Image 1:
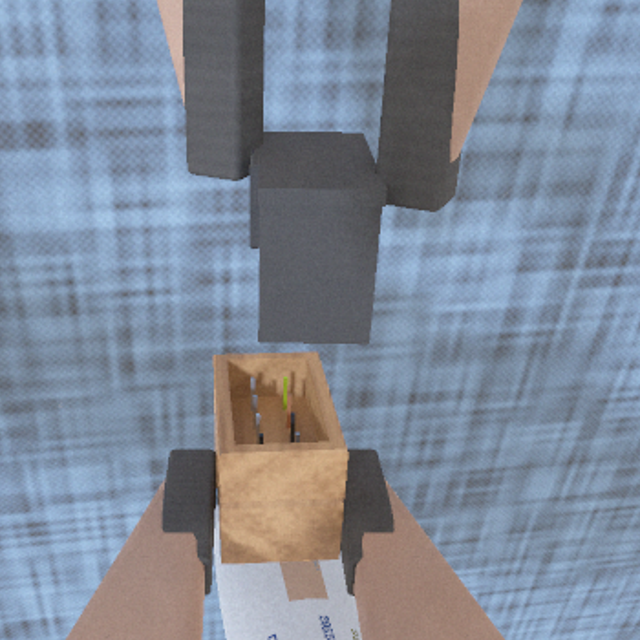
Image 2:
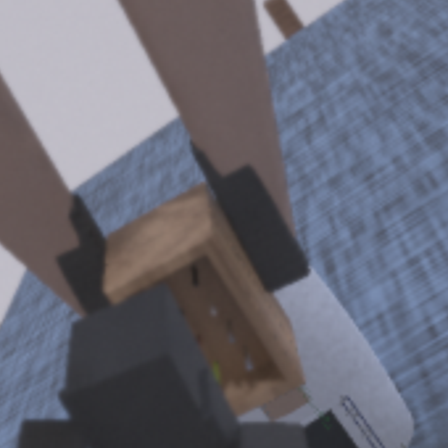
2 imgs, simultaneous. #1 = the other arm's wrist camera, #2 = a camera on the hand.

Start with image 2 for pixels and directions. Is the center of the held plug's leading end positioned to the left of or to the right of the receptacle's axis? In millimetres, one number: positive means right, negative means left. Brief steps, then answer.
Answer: Leading end at (159, 376), receptacle at (207, 339)
Gap along the axis ≈ 22.5 mm
Pushed straight in, it lands at (157, 303)
Its miss has a component of 47.8 px left
Scale that way ≈ 6.16 px/mm
Offset = 47.8 / 6.16 = 7.8 mm
=> -7.8
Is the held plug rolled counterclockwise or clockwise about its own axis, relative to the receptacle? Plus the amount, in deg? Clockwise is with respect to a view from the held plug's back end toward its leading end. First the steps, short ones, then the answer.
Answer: Across its leading end, its midline runs from (114, 395) to (205, 357)
Matched to the receptacle, that would run from (116, 398) to (203, 353)
So it's rolled about 5° clockwise
=> 5° clockwise
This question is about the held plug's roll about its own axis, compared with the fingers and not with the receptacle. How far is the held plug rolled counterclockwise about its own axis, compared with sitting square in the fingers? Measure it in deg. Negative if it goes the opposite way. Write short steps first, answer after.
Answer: Across its leading end, its midline runs from (114, 395) to (205, 357)
Square in the fingers, that would run from (109, 375) to (210, 377)
So it's rolled about 27° counterclockwise
=> 27
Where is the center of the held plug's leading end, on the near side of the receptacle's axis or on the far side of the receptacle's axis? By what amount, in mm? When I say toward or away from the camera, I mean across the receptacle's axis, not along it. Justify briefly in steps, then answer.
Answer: Image 2: leading end at (159, 376), receptacle at (207, 339)
Image 1: leading end at (309, 301), receptacle at (274, 397)
Let g be the gap along the axis, d the offset away from image 2's camera, and s the offset to the right in image 2
s ≈ -7.8 mm
In image 2 it looks 4.5 mm out along the axis: 0.5 g + 0.87 d + 0.04 s = 4.5
In image 1 it looks 14.1 mm out along the axis: 0.85 g + 0.49 d + 0.18 s = 14.1
Solving: g = 22.5 mm, d = -7.4 mm
=> 7.4 mm to the near side
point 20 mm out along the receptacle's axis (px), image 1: (276, 289)
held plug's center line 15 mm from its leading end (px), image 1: (314, 200)
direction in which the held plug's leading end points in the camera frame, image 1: [0.00, 0.86, 0.51]
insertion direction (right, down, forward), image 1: [0.00, 0.86, 0.51]
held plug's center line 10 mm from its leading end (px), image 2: (160, 415)
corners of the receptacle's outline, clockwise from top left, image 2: (125, 297), (206, 253), (286, 380), (209, 419)
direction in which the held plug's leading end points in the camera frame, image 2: [-0.02, -0.47, 0.88]
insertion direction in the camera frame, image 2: [-0.02, -0.47, 0.88]
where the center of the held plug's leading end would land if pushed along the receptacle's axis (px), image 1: (303, 429)
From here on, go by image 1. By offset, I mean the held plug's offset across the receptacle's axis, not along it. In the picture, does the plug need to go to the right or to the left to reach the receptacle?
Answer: It needs to go to the left.
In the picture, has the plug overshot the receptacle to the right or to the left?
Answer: It has overshot to the right.
